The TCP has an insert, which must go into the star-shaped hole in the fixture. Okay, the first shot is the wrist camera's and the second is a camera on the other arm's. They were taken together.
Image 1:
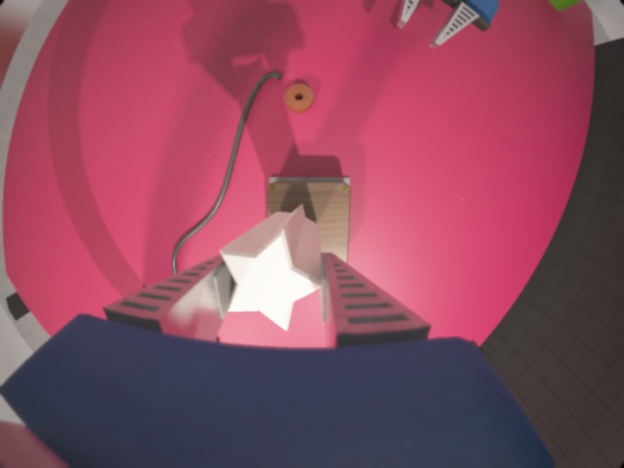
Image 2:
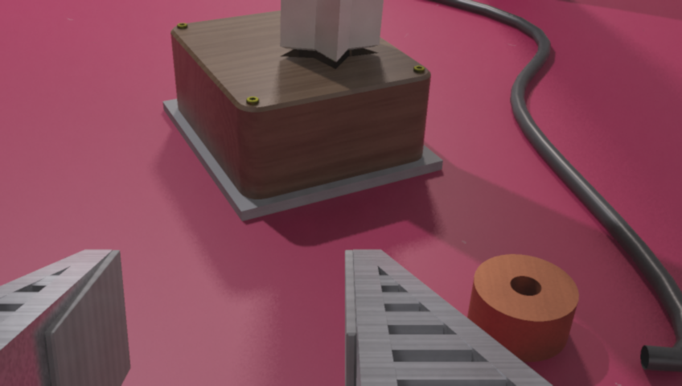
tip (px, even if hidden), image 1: (295, 224)
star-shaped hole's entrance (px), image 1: (296, 223)
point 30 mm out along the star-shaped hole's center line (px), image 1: (293, 230)
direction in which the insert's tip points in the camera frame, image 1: [0.01, -0.19, 0.98]
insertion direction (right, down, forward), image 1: [0.00, -0.24, 0.97]
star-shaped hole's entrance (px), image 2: (327, 48)
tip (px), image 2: (327, 41)
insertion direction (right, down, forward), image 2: [-0.03, 0.84, 0.54]
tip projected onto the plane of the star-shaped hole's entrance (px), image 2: (327, 48)
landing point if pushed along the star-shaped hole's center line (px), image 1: (296, 223)

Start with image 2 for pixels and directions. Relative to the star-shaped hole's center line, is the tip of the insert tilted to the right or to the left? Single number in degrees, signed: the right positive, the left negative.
-2

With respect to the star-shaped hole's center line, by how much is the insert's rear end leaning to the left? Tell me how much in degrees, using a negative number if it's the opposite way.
-2

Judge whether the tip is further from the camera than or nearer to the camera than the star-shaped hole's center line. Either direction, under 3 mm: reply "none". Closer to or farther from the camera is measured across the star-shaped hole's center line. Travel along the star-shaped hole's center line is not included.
none

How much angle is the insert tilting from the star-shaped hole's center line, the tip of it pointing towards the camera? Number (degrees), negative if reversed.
-3
